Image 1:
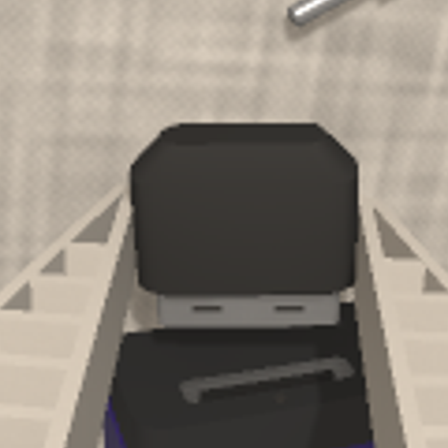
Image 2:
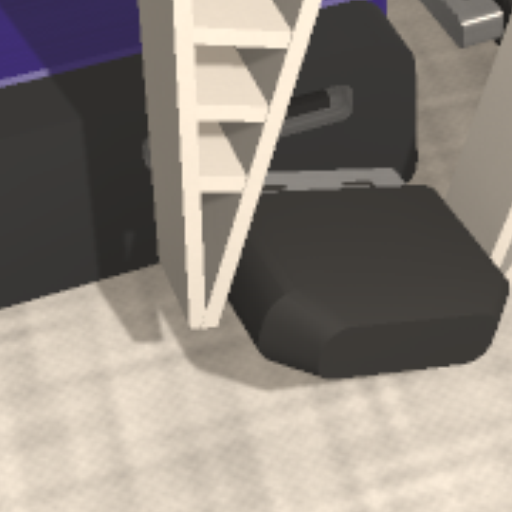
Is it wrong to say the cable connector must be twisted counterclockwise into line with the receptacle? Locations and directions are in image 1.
No
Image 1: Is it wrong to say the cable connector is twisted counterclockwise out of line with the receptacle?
Yes
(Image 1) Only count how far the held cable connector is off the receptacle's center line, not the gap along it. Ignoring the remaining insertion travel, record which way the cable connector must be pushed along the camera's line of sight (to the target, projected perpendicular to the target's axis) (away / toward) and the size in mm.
Toward, 2.4 mm
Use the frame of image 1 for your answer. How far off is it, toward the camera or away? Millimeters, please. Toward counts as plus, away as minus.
-2.4 mm
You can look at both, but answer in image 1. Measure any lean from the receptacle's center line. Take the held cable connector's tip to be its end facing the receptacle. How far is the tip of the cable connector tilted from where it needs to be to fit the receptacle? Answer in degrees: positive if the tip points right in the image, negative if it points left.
+4°
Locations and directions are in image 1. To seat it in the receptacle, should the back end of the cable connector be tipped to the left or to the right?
right
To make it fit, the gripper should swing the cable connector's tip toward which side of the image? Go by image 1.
Left
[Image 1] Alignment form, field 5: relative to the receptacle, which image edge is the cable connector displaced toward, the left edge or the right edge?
Left edge
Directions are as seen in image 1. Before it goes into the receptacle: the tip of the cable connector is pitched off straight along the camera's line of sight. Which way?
Away from the lens
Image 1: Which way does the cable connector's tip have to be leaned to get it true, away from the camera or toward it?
Toward
